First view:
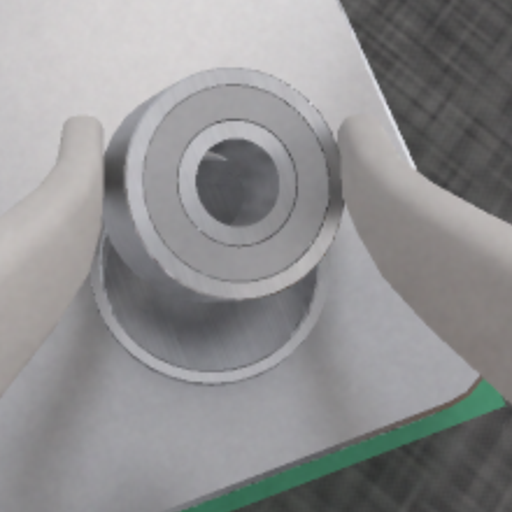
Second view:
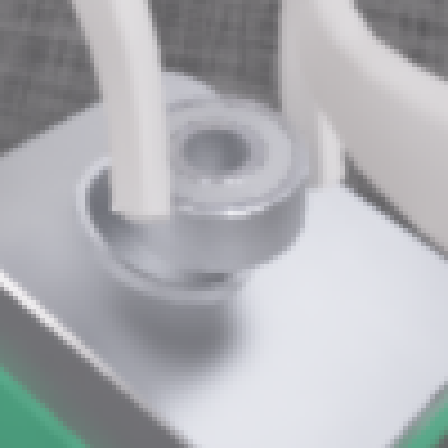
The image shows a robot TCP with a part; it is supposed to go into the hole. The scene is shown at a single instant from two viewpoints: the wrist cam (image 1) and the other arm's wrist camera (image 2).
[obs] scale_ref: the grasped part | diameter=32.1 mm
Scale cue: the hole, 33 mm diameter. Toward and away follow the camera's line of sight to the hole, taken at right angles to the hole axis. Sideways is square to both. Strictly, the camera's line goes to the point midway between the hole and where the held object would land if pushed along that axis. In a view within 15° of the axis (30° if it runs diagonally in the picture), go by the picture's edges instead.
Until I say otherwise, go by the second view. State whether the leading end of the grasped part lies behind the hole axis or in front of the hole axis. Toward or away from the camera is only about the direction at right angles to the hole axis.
In front
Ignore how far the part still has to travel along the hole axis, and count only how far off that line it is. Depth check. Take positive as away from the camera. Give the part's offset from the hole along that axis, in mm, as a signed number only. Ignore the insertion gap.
-4.5
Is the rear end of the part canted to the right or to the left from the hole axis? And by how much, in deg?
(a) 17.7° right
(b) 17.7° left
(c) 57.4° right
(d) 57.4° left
b
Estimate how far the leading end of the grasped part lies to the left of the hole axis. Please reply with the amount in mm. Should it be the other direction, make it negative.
-7.0
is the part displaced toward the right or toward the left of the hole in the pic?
toward the right
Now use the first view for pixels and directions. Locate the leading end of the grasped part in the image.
[204, 192]
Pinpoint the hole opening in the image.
[209, 261]
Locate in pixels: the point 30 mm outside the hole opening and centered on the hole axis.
[221, 212]
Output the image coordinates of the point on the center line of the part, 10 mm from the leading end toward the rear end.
[227, 185]
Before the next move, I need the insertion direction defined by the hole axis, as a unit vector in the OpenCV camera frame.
[0.02, 0.29, 0.96]
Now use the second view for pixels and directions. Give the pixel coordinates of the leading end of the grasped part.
[215, 209]
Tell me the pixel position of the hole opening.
[170, 217]
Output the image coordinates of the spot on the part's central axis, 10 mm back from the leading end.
[216, 168]
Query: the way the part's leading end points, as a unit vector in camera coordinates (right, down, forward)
[0.08, 0.80, 0.59]
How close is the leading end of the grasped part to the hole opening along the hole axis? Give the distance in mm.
10.1 mm
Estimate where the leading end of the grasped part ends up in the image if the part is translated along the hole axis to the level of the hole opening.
[197, 247]
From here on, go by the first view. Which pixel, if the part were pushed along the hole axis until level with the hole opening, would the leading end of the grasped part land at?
[201, 209]
